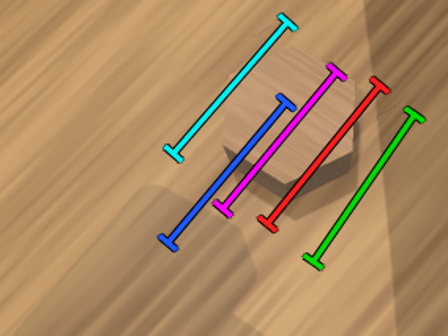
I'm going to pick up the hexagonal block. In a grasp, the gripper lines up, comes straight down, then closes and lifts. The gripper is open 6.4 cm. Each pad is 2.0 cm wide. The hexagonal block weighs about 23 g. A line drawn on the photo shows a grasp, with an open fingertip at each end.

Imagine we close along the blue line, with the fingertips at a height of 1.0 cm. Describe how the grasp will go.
A finger hits the hexagonal block on the way in.
